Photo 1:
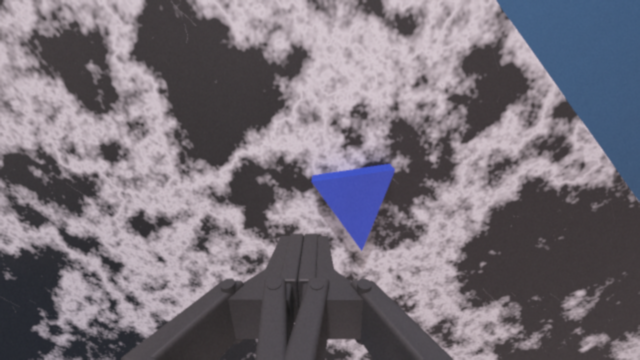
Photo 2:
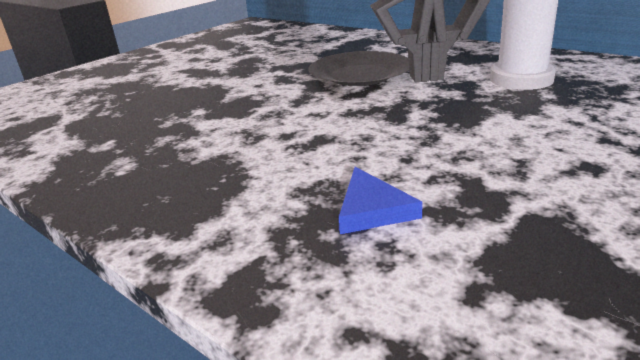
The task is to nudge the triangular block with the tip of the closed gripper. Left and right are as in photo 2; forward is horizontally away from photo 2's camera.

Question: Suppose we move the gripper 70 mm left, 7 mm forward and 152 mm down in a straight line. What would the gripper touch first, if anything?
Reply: The triangular block
